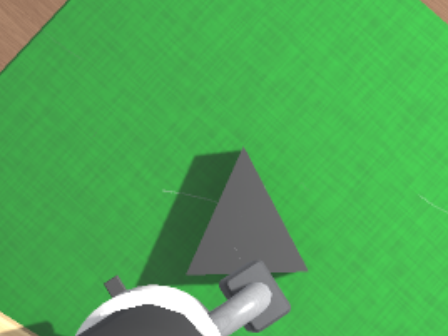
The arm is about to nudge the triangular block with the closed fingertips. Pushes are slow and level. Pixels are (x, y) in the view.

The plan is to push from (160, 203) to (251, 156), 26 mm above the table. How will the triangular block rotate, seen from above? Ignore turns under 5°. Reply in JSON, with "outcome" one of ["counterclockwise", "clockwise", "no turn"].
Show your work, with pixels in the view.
In the view, it goes mostly right.
The center of mass is at (245, 230).
The push's line passes above the center of mass.
Pushing right, above the center of mass, turns it clockwise.
Answer: {"outcome": "clockwise"}
